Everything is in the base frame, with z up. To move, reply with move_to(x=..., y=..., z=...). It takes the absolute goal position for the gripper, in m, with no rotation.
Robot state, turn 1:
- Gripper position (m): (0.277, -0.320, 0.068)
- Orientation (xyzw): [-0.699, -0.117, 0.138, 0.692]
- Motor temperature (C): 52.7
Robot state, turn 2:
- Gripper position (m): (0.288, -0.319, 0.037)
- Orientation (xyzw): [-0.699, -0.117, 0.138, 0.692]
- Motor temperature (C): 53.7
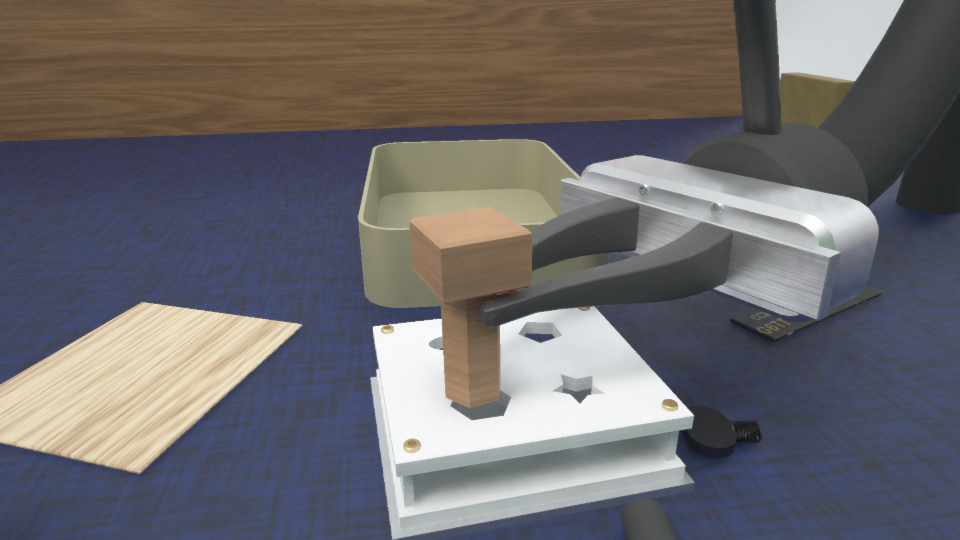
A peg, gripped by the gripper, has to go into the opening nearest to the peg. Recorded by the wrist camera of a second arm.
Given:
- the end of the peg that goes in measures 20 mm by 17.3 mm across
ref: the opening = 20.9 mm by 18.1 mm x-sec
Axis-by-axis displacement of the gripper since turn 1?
(0.011, 0.001, -0.031)
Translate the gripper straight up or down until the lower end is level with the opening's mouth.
move_to(x=0.288, y=-0.319, z=0.035)
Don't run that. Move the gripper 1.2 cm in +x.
move_to(x=0.300, y=-0.319, z=0.037)
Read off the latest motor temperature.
53.7 C
